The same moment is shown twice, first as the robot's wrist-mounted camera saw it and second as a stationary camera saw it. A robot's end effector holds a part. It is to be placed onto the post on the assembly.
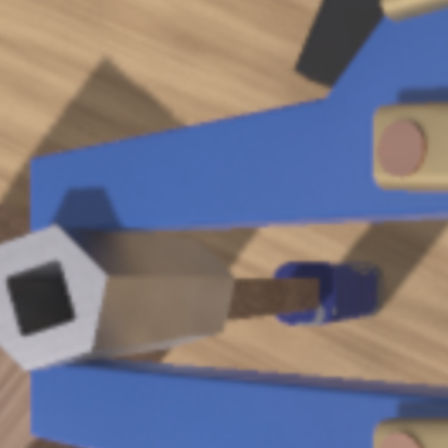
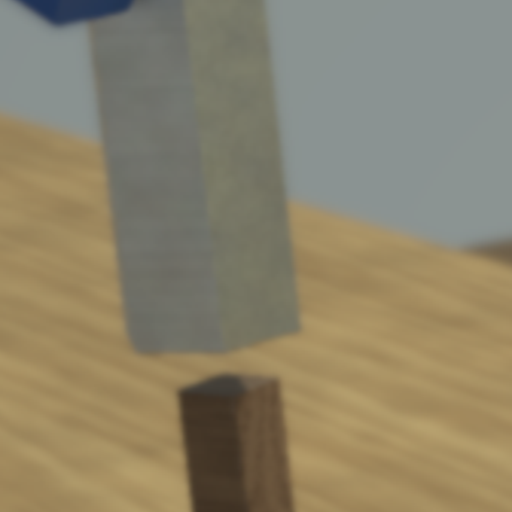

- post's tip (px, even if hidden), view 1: (194, 300)
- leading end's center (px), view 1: (185, 293)
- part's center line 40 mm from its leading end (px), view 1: (73, 297)
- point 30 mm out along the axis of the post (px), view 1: (121, 305)
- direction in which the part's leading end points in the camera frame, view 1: [0.37, 0.00, 0.93]
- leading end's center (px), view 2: (213, 334)
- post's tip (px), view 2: (228, 384)
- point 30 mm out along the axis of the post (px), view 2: (186, 26)
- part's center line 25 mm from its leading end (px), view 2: (177, 33)
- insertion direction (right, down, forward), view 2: [0.07, 0.96, 0.27]
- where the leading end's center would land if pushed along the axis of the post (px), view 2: (219, 387)
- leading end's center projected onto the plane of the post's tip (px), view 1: (194, 292)

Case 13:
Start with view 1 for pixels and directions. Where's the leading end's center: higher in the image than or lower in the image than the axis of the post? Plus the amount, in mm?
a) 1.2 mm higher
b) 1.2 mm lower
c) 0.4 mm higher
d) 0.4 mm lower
a

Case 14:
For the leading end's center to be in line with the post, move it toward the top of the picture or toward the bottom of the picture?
down

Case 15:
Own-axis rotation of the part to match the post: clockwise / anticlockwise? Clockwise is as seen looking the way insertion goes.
clockwise

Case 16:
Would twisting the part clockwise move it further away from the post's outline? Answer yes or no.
No

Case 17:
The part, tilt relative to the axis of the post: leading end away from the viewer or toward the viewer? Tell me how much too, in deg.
toward, 0.2°
